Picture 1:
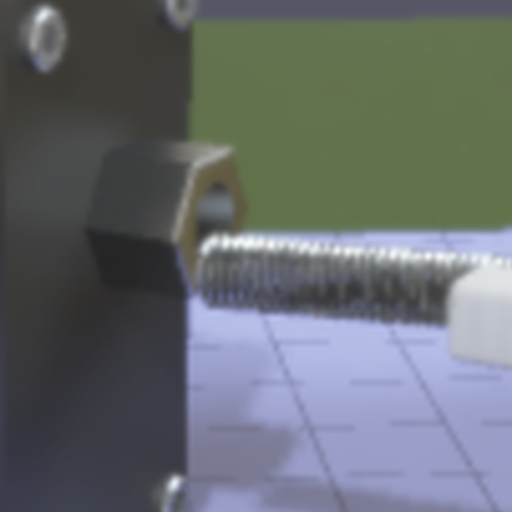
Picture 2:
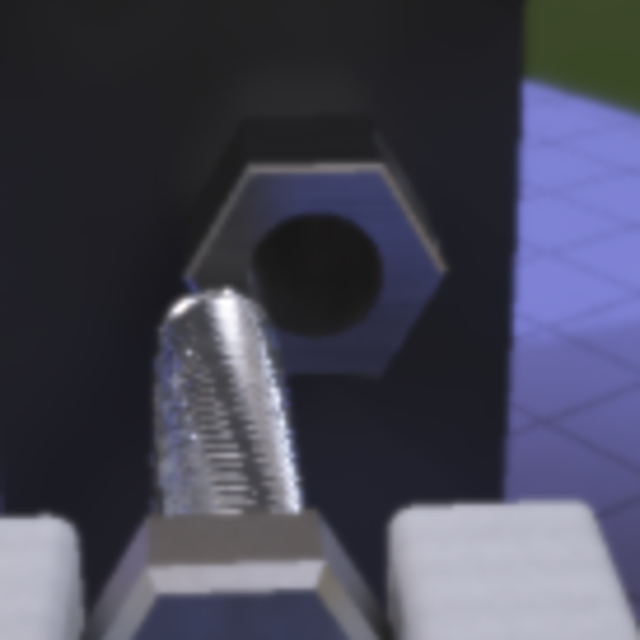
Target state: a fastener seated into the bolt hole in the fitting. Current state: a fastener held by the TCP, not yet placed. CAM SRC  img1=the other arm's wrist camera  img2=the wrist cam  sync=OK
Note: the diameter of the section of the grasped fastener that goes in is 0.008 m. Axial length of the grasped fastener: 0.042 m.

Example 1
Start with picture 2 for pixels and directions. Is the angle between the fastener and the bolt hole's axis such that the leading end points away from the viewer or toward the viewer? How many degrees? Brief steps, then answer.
If it were straight, the fastener would be seen about 24° from end-on
It's seen about 21° from end-on
Its rear end leans 24 - 21 = 3° toward the viewer, so its leading end points away from the viewer
Final answer: 3° away
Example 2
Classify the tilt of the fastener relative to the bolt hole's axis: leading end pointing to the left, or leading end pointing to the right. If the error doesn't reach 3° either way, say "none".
none
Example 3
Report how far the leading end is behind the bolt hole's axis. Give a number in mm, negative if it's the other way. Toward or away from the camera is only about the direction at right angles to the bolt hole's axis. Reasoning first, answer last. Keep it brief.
Picture 2: leading end at (217, 346), bolt hole at (316, 275)
Picture 1: leading end at (211, 272), bolt hole at (213, 223)
Let g be the gap along the axis, d the offset away from picture 2's camera, and s the offset to the right in picture 2
s ≈ -6.8 mm
In picture 2 it looks 3.5 mm out along the axis: 0.38 g + 0.92 d + 0.08 s = 3.5
In picture 1 it looks 0.5 mm out along the axis: 0.89 g + 0.15 d + 0.43 s = 0.5
Solving: g = 3.3 mm, d = 3.0 mm
Final answer: +3.0
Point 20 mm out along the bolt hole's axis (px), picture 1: (380, 247)
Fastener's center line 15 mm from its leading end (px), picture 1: (339, 282)
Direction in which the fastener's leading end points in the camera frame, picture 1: [-0.90, 0.01, 0.44]
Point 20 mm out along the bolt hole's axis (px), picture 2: (338, 412)
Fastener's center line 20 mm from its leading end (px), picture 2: (225, 478)
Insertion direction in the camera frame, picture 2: [-0.02, -0.44, 0.90]
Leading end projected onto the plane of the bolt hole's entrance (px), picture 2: (217, 326)
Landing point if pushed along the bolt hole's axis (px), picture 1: (184, 268)
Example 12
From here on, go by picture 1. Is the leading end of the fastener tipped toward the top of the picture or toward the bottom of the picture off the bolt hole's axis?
Down
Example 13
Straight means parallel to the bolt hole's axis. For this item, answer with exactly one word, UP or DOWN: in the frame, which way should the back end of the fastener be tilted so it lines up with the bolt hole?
DOWN
